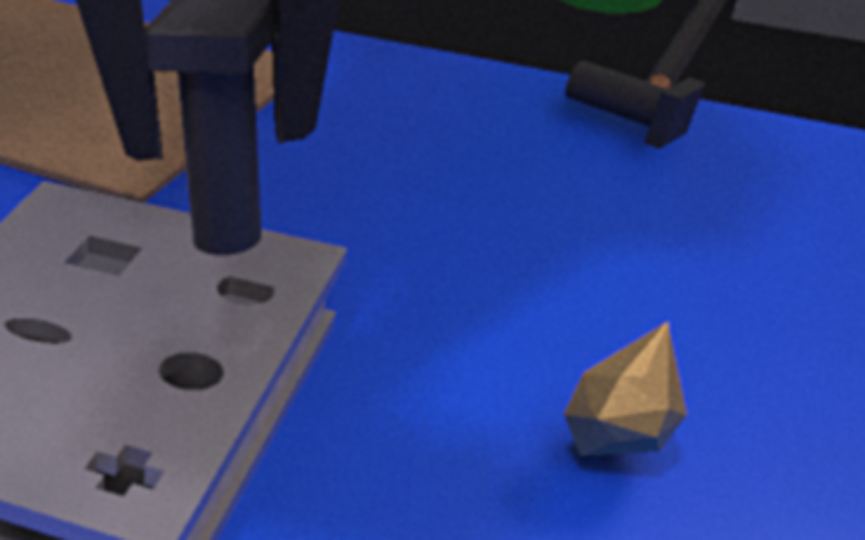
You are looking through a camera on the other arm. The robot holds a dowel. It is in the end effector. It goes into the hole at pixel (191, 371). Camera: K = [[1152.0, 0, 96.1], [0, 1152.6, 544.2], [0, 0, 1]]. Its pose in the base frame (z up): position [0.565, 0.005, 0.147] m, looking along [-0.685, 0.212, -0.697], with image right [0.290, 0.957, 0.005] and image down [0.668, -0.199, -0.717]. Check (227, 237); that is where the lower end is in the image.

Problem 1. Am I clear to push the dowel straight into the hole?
Not yet. Swing the dowel's rear end 8 degrees right, pivoting on its lower end. Shift the dowel 4 mm left and 15 mm to the far side. Then push it straight in.
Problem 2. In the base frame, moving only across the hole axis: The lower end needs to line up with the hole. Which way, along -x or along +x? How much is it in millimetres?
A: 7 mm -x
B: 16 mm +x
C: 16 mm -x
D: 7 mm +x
C
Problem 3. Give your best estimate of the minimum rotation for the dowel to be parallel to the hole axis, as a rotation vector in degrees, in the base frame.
[-8, 3, 0]
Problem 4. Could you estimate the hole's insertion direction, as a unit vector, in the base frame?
[0.00, 0.00, -1.00]
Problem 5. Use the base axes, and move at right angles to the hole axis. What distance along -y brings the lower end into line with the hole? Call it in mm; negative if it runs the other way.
-2
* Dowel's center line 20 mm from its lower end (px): (218, 112)
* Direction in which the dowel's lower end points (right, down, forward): [0.14, 0.71, 0.69]
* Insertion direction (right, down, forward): [-0.01, 0.72, 0.70]
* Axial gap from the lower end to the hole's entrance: 37 mm
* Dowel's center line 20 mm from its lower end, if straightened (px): (238, 110)
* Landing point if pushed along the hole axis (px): (209, 423)
